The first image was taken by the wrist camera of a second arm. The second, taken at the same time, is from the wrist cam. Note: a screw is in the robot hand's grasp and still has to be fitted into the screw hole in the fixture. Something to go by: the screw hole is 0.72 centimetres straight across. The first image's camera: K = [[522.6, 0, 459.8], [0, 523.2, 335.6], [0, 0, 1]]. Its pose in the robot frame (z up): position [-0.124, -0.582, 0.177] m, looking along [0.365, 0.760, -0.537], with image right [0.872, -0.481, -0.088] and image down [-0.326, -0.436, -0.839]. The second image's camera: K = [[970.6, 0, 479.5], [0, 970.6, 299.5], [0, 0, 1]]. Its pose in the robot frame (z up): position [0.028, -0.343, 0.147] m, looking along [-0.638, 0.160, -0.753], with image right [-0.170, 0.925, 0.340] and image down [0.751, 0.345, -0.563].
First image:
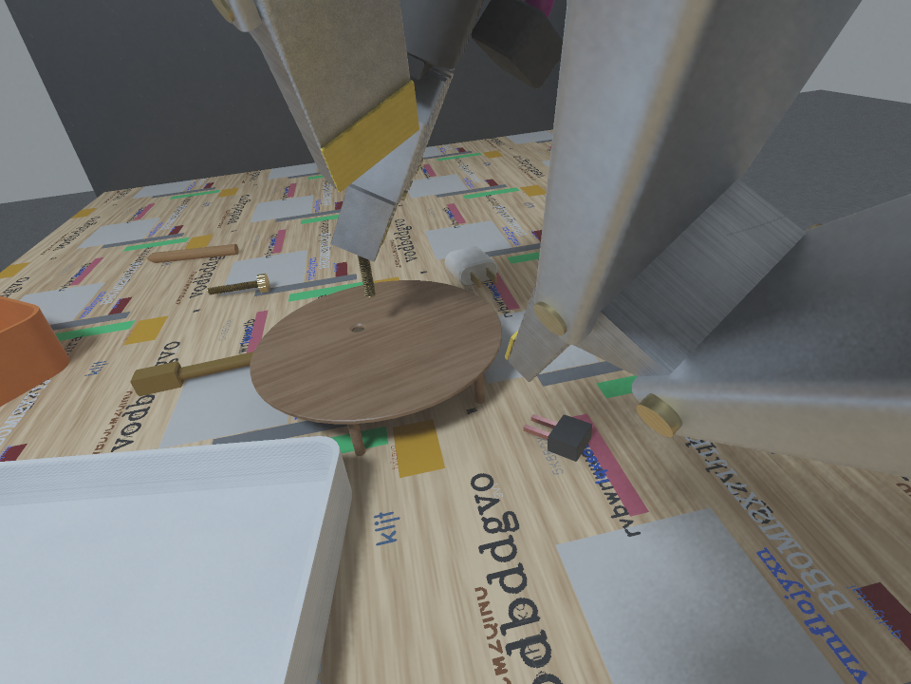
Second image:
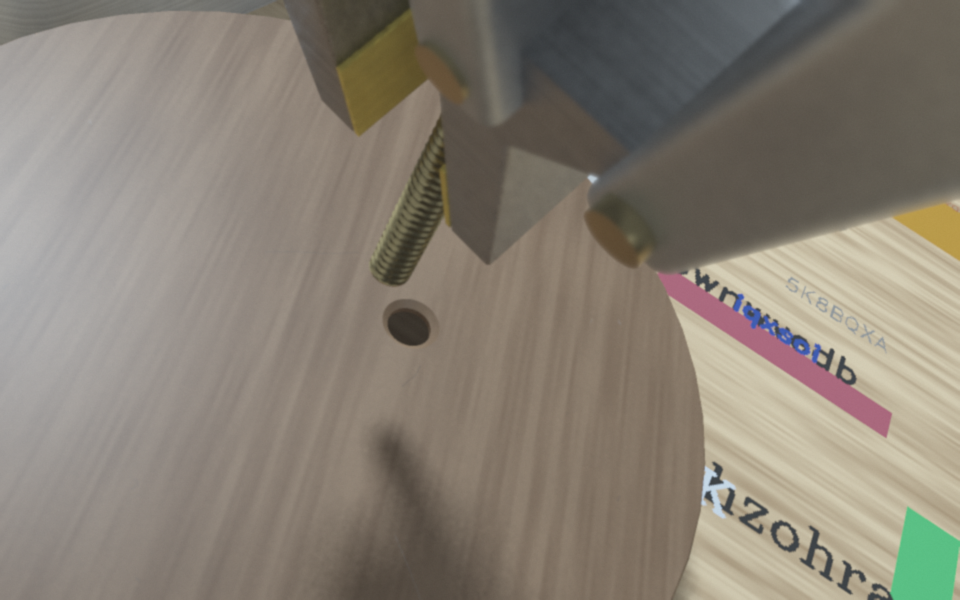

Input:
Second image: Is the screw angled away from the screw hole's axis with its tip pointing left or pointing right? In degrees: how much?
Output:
Left, 2°
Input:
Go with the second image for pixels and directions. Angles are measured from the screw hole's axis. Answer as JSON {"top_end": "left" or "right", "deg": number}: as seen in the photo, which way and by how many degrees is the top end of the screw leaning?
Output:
{"top_end": "right", "deg": 2}
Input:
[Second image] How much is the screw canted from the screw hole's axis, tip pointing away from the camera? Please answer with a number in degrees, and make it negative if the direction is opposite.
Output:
1
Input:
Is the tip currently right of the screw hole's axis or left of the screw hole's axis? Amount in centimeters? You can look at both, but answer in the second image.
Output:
Left, 0.62 cm
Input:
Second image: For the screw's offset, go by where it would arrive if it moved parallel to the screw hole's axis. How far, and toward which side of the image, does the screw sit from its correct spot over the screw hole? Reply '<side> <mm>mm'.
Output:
left 6.2mm
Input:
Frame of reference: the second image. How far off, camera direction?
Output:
9.8 mm too close to the camera.
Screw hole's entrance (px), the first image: (358, 327)
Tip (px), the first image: (370, 295)
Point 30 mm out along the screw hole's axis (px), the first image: (347, 280)
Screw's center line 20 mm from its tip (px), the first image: (364, 260)
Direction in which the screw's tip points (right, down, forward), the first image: [0.08, 0.86, 0.51]
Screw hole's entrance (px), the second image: (411, 323)
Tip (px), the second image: (389, 269)
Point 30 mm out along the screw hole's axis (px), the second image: (475, 200)
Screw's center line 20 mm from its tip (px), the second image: (438, 174)
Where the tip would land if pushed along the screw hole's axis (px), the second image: (351, 351)
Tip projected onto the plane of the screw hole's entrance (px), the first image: (377, 328)
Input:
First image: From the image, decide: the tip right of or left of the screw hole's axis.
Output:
Right
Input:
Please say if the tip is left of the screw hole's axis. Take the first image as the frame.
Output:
No
